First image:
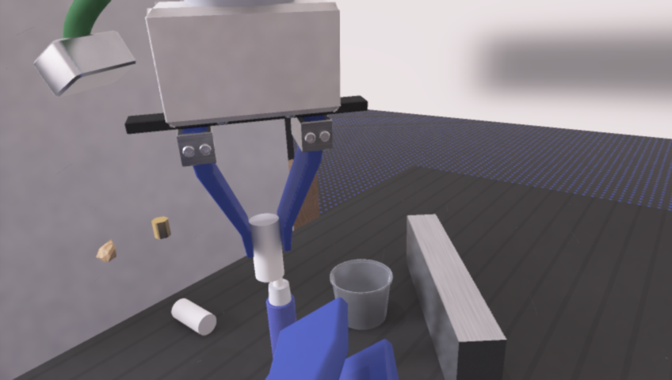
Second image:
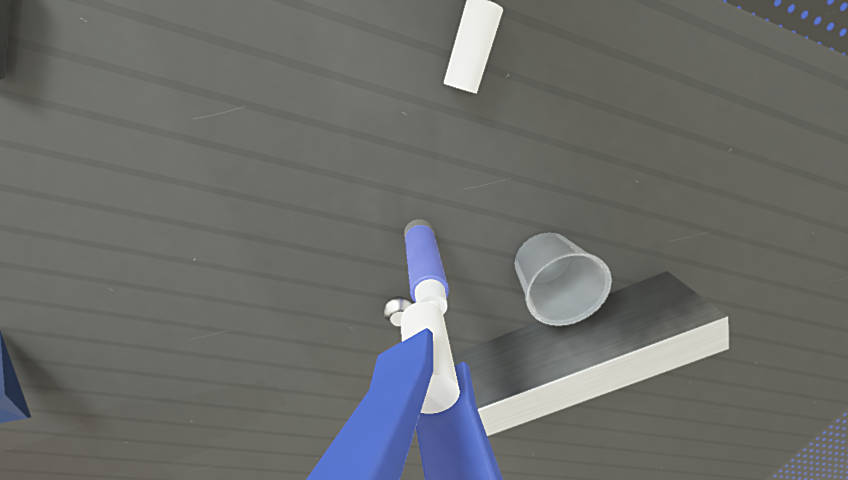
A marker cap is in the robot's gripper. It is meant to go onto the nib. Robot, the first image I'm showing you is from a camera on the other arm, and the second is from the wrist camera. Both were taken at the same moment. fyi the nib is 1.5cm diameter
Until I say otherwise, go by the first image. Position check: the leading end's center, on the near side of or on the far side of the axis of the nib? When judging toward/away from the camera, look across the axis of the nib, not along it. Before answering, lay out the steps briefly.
The first image: leading end at (270, 274), nib at (277, 273)
The second image: leading end at (422, 318), nib at (434, 318)
Let g be the gap along the axis, d the offset away from the first image's camera, and s the offset to the right in the first image
s ≈ -4.9 mm
In the first image it looks 0.0 mm out along the axis: 0.86 g + 0.51 d = 0.0
In the second image it looks -5.4 mm across the axis (right is positive): 0.91 d + 0.41 s = -5.4
Solving: g = 2.2 mm, d = -3.7 mm
Final answer: Near side

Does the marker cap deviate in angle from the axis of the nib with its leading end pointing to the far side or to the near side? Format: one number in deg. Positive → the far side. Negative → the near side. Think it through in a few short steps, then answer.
Leading end at (270, 274)
30 mm back along its center line: (265, 233)
If it were straight, that would be at (265, 233)
The difference has a component of 0.0 px to the far side
At about 0.69 px/mm, that's 0.0 / 0.69 = 0.0 mm
Its tail end leans asin(0.0 / 30) = 0° that way
Final answer: 0

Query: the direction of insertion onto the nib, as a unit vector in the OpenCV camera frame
[0.04, 0.93, 0.35]

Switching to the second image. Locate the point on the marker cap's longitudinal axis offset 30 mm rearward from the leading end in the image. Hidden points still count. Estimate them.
(429, 372)

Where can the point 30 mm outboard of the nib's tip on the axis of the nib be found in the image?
(444, 370)

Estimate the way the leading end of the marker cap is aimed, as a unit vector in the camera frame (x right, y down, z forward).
[-0.09, -0.45, 0.89]

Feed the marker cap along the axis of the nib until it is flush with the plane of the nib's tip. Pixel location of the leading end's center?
(421, 315)

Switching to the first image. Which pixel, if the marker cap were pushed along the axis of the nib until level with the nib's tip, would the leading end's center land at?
(270, 277)
